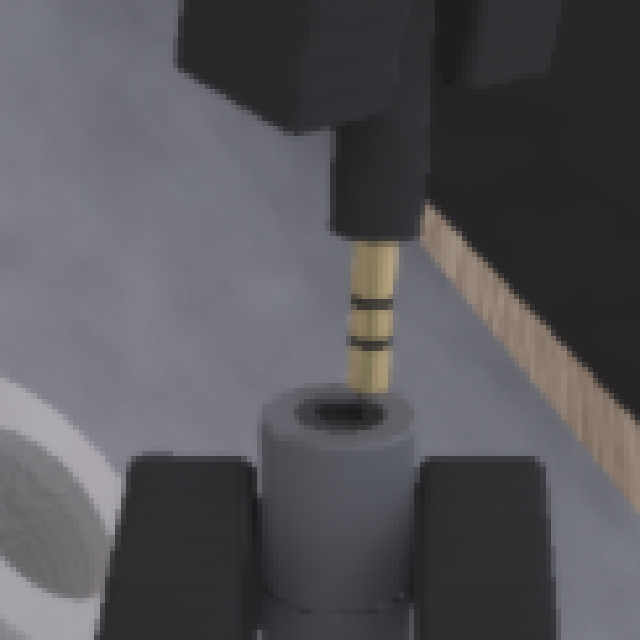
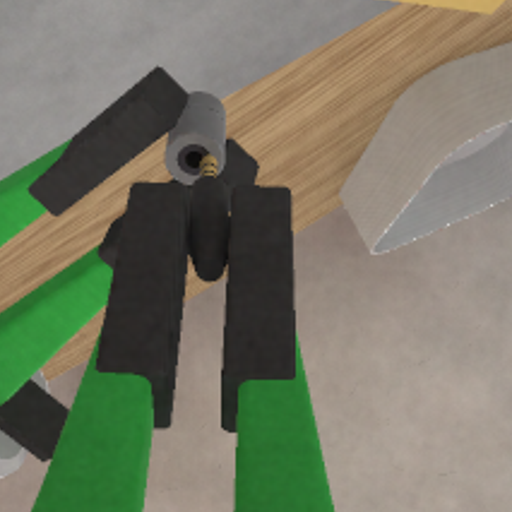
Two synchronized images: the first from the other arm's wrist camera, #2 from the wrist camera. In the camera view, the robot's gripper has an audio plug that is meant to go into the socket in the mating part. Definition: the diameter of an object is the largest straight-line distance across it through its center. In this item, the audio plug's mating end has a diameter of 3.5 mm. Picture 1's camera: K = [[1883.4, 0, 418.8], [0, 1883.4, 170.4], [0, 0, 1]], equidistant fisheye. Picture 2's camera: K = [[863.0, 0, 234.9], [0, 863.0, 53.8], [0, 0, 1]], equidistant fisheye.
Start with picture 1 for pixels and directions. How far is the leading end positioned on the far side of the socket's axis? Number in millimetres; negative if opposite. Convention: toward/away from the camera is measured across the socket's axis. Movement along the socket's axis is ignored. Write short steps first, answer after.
Picture 1: leading end at (367, 391), socket at (340, 413)
Picture 2: leading end at (209, 161), socket at (194, 159)
Let g be the gap along the axis, d the offset away from picture 1's camera, and s the offset to the right in picture 1
s ≈ 2.2 mm
In picture 1 it looks 1.9 mm out along the axis: 0.91 g + 0.41 d = 1.9
In picture 2 it looks 0.1 mm out along the axis: 0.44 g - 0.7 d + 0.56 s = 0.1
Solving: g = 1.1 mm, d = 2.3 mm
Answer: 2.3
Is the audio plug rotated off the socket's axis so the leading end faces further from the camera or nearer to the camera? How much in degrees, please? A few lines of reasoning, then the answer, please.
If it were straight, the audio plug would be seen about 67° from end-on
It's seen about 68° from end-on
Its rear end leans 68 - 67 = 1° further from the camera, so its leading end points nearer to the camera
Answer: Nearer, 1°
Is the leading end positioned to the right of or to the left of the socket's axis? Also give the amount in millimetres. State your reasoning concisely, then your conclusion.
Leading end at (367, 391), socket at (340, 413)
Gap along the axis ≈ 1.0 mm
Pushed straight in, it lands at (367, 402)
Its miss has a component of 27.1 px to the right
Scale that way ≈ 12.13 px/mm
Offset = 27.1 / 12.13 = 2.2 mm
Answer: Right, 2.2 mm
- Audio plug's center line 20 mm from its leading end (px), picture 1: (379, 157)
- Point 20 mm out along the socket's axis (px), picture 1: (345, 179)
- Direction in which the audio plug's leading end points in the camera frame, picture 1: [-0.05, 0.97, 0.25]
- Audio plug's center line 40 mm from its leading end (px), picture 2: (209, 261)
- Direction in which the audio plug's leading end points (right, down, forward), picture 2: [-0.03, -0.32, 0.95]
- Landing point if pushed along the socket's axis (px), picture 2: (209, 159)
